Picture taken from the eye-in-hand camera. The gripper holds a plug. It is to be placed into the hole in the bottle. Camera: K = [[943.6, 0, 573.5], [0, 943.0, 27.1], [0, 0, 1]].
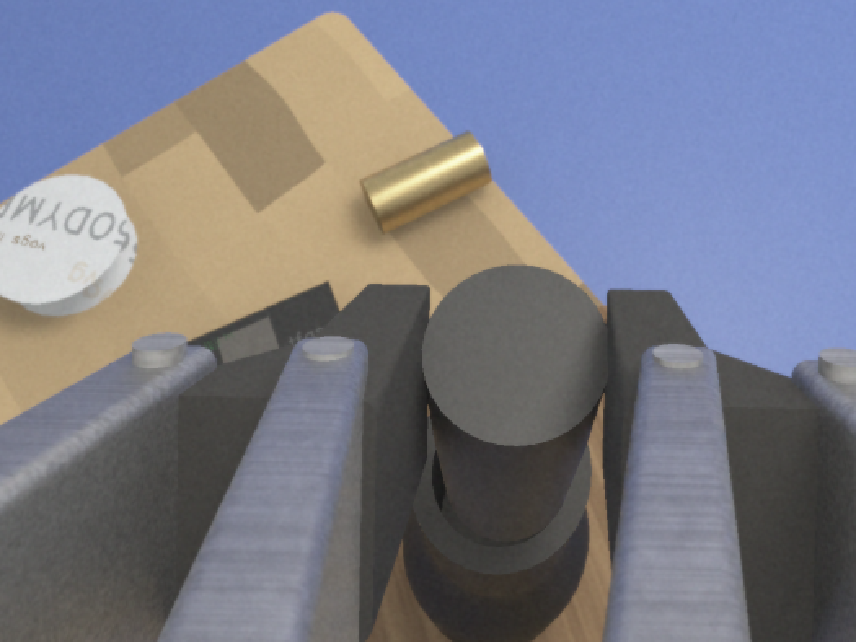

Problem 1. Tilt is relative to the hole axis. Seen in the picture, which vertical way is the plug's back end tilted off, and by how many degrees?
Up, 9°
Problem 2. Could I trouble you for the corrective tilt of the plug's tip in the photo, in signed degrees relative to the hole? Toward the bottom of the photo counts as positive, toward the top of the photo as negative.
-9°
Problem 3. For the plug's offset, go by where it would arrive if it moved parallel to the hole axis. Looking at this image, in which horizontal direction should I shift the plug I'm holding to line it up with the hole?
To the left.
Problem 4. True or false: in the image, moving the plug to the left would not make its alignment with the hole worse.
True
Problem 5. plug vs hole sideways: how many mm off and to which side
1 mm, right
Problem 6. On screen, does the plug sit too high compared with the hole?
No
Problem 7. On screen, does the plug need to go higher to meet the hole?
Yes
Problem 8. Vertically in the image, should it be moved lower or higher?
Higher
